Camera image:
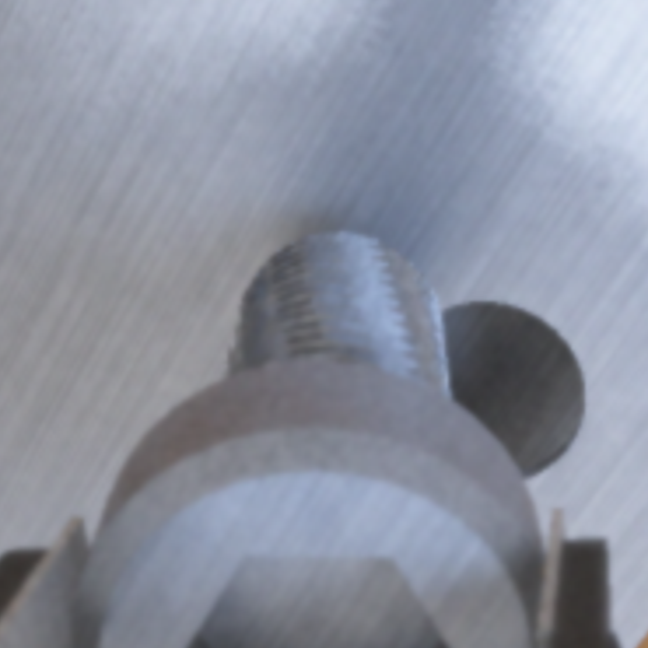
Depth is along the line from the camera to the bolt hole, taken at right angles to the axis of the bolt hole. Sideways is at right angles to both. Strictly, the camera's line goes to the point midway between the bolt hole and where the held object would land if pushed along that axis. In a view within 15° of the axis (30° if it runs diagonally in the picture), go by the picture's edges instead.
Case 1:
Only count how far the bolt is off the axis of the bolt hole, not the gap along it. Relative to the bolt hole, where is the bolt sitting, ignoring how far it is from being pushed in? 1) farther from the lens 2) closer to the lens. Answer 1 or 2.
2
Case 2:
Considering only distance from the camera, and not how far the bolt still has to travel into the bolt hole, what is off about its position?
It is too close to the camera
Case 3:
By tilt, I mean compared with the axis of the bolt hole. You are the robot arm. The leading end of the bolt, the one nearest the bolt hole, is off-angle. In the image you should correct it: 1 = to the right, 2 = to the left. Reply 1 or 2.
1
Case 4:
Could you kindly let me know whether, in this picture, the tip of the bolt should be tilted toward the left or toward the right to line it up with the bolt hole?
The tip should be tilted toward the right.
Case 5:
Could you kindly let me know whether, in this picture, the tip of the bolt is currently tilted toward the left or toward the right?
The tip is tilted toward the left.
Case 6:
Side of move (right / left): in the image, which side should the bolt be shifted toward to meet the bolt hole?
Right
